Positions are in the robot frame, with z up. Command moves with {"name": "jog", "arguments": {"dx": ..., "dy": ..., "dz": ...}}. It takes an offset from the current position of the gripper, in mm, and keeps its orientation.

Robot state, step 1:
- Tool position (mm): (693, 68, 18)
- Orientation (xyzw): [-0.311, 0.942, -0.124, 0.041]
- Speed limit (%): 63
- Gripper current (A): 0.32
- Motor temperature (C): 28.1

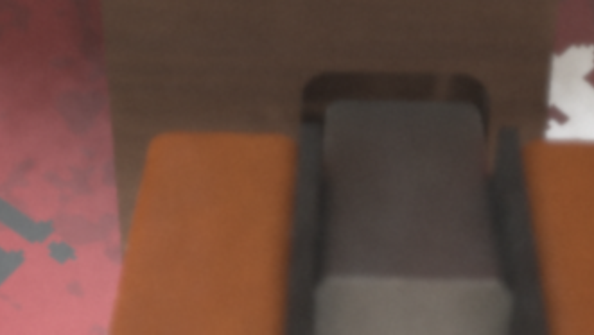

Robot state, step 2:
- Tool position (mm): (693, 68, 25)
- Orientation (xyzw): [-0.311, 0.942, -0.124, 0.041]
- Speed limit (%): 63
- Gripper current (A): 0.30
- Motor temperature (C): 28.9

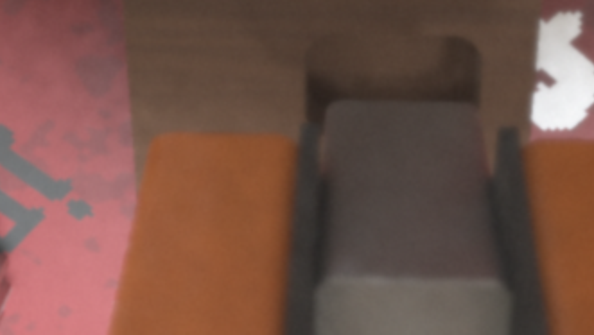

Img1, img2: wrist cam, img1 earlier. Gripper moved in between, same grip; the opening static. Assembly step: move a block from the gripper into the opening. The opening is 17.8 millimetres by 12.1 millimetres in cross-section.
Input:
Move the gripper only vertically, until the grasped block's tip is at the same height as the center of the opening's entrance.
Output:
{"name": "jog", "arguments": {"dx": 0, "dy": 0, "dz": -8}}
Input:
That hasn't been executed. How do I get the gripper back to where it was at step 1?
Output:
{"name": "jog", "arguments": {"dx": 0, "dy": 0, "dz": -7}}
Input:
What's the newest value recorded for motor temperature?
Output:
28.9 C
